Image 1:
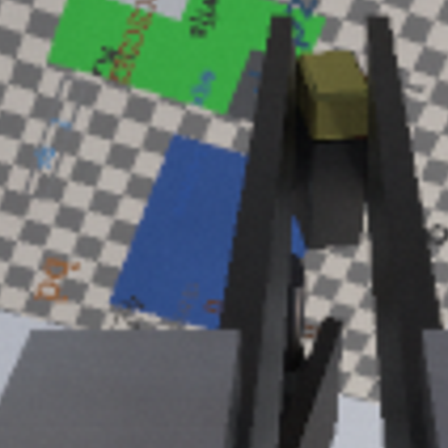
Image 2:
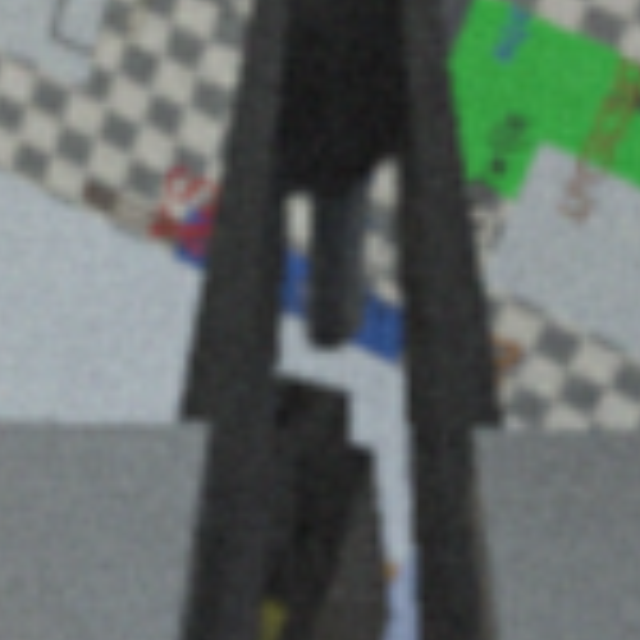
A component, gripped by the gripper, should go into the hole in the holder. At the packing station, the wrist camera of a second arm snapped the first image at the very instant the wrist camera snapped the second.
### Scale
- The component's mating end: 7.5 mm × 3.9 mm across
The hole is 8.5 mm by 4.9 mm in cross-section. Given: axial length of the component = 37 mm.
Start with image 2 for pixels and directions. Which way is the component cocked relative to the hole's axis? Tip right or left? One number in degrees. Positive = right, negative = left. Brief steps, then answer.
Tip at (334, 334)
30 mm back along its center line: (347, 14)
If it were straight, that would be at (340, 14)
The difference has a component of 6.8 px right
At about 11.75 px/mm, that's 6.8 / 11.75 = 0.6 mm
Its tail end leans asin(0.6 / 30) = 1° that way, so its tip points left
Answer: -1
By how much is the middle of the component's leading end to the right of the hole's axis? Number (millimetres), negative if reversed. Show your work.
Tip at (334, 334), hole at (289, 405)
Gap along the axis ≈ 8.1 mm
Pushed straight in, it lands at (332, 415)
Its miss has a component of 43.1 px right
Scale that way ≈ 10.92 px/mm
Offset = 43.1 / 10.92 = 3.9 mm
Answer: 3.9
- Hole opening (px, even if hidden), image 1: (325, 221)
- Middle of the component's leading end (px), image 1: (291, 270)
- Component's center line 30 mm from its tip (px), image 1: (280, 421)
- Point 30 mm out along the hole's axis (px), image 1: (314, 382)
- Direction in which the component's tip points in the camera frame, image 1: [0.07, -0.84, -0.53]
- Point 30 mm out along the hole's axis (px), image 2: (293, 97)
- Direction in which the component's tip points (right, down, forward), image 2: [-0.04, 0.95, 0.30]
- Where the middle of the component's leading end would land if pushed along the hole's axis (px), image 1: (293, 223)
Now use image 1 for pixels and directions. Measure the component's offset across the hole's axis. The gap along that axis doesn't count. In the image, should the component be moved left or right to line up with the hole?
Right
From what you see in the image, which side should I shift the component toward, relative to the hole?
The right
